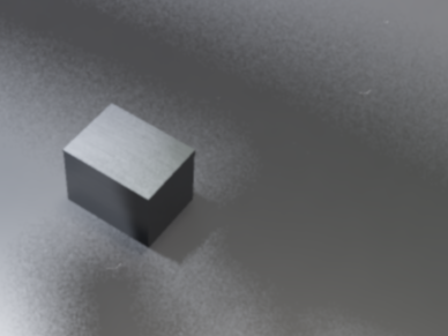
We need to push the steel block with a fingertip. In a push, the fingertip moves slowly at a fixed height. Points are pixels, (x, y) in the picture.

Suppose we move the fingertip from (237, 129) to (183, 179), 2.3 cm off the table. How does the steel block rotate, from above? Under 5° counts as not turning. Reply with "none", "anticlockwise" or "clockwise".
clockwise
